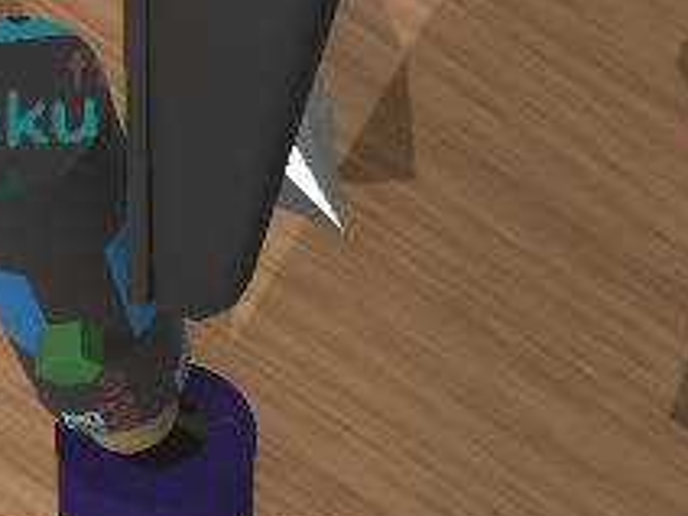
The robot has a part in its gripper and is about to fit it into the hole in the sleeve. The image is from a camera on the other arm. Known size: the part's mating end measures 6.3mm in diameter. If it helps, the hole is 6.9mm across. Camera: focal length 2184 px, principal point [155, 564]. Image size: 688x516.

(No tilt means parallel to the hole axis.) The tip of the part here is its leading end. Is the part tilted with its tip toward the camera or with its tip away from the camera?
It's tilted 19° with its tip away from the camera.
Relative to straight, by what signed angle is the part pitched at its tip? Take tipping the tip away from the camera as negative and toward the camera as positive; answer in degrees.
-19°
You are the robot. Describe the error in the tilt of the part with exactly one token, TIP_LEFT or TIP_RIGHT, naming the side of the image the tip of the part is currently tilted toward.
TIP_RIGHT
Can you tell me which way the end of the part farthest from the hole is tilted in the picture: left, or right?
Left
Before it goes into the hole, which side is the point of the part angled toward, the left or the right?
It's angled toward the right.
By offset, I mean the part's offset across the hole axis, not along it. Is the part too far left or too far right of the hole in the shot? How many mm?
Left, 1.6 mm
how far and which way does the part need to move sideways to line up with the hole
1.6 mm right
